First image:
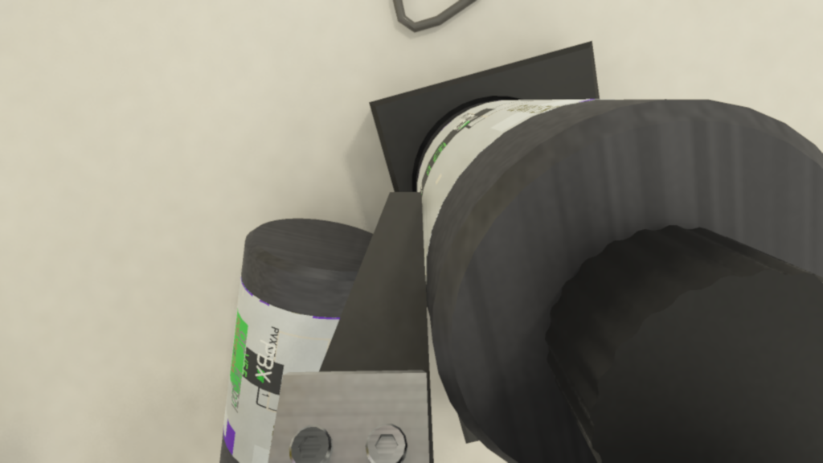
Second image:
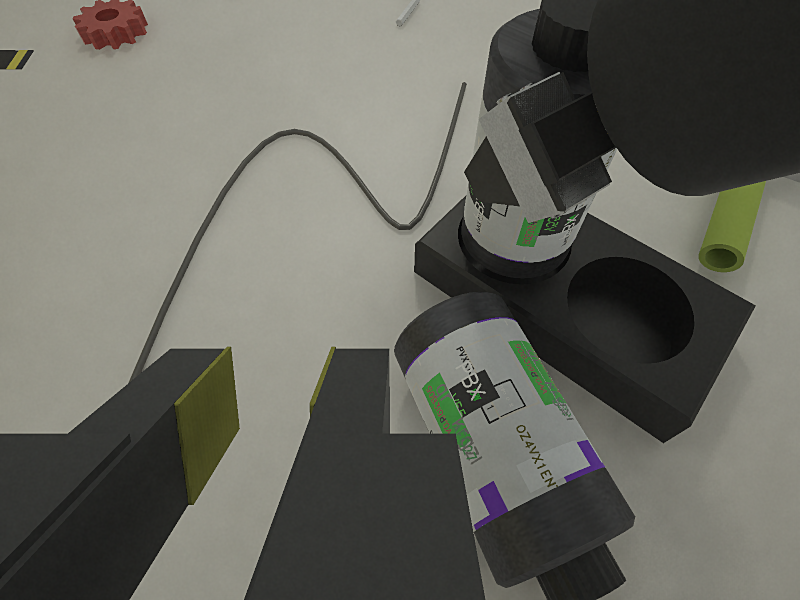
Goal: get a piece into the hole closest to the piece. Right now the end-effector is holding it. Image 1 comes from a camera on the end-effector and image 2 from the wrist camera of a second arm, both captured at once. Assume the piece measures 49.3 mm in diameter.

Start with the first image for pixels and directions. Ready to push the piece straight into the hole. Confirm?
Yes. It's lined up and straight, so guide it straight in.
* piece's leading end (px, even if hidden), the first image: (494, 182)
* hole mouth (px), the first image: (494, 181)
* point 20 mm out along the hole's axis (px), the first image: (508, 195)
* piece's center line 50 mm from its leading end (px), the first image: (543, 227)
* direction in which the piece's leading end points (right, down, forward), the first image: [-0.02, -0.29, 0.96]
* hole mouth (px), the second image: (514, 237)
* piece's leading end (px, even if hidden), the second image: (514, 236)
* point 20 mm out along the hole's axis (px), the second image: (523, 207)
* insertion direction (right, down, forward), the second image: [-0.01, 0.53, 0.85]
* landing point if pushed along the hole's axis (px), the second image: (514, 237)
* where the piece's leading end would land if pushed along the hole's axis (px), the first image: (494, 181)
